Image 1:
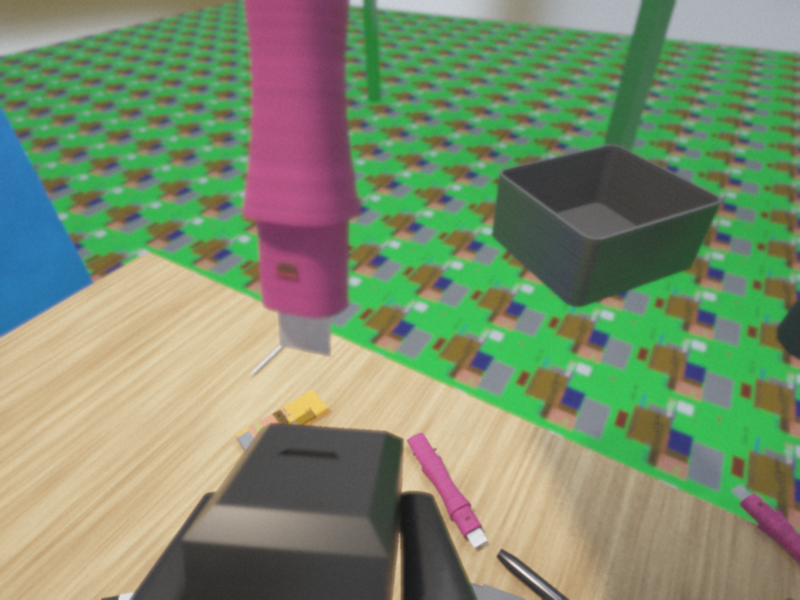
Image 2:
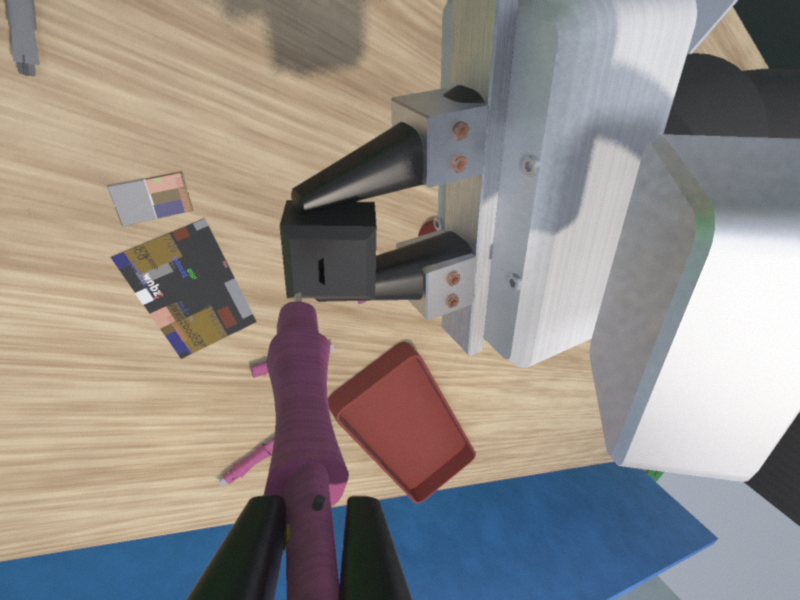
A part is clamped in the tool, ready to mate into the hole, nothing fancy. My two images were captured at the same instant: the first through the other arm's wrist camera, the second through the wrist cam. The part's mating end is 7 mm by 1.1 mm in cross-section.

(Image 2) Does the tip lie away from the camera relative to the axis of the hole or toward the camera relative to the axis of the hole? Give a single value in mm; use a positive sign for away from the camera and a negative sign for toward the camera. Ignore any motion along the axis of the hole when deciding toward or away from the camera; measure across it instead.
+2.3

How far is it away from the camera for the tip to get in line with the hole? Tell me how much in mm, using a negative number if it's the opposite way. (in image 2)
-2.3

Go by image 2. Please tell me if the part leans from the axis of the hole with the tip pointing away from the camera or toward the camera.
Away

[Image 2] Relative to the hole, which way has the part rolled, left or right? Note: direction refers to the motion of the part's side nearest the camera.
Right

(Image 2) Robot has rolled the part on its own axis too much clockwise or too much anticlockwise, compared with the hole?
clockwise
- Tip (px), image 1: (307, 349)
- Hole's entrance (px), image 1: (310, 453)
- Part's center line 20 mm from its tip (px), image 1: (302, 185)
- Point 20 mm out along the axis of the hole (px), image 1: (308, 289)
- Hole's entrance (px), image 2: (321, 271)
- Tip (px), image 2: (295, 304)
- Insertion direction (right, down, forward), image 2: [-0.07, -0.57, 0.82]
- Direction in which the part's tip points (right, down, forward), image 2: [-0.20, -0.55, 0.81]
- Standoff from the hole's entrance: 11.2 mm
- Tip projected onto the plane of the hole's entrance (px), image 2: (300, 277)
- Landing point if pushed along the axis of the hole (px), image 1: (308, 432)
